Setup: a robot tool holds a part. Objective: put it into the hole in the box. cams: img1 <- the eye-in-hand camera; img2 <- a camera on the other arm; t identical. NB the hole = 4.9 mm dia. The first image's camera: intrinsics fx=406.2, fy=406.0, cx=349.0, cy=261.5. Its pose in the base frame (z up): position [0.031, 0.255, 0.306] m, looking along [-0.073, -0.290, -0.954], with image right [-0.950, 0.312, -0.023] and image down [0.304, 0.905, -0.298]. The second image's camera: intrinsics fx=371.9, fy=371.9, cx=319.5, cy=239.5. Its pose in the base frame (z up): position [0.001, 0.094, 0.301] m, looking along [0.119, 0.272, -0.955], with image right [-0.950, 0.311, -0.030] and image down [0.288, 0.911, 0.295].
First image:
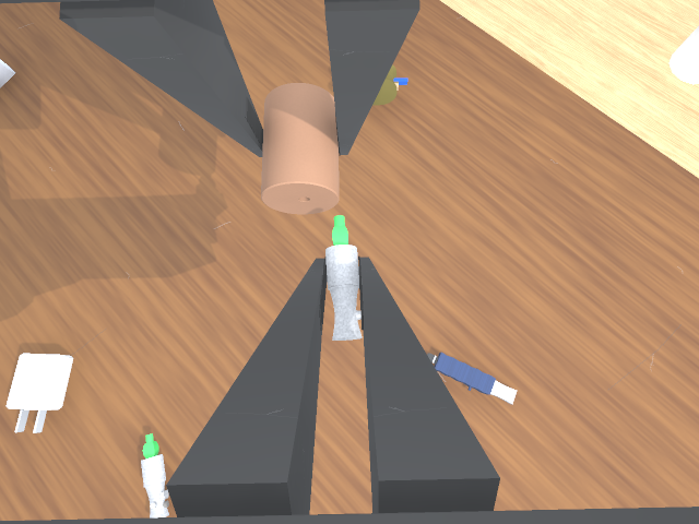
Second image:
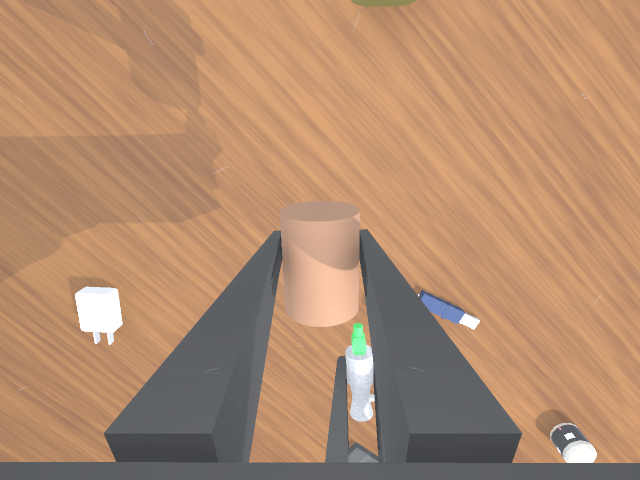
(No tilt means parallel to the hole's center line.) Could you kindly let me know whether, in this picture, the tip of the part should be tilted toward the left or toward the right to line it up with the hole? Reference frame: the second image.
The tip should be tilted toward the right.
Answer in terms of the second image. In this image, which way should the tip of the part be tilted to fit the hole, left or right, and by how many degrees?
Right, 3 degrees
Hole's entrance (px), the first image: (304, 199)
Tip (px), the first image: (339, 217)
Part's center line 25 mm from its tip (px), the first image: (342, 272)
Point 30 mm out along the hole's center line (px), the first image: (303, 264)
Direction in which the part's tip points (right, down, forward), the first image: [-0.07, -0.96, 0.27]
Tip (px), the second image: (358, 325)
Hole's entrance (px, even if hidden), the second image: (325, 308)
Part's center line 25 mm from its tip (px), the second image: (359, 368)
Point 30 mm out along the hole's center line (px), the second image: (326, 361)
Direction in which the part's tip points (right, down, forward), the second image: [-0.07, -0.94, -0.33]
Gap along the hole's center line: 9.0 mm
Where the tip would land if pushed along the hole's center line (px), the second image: (358, 308)
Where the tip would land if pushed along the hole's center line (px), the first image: (338, 198)
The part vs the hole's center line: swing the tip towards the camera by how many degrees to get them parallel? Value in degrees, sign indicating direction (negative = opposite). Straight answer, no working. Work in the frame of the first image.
0
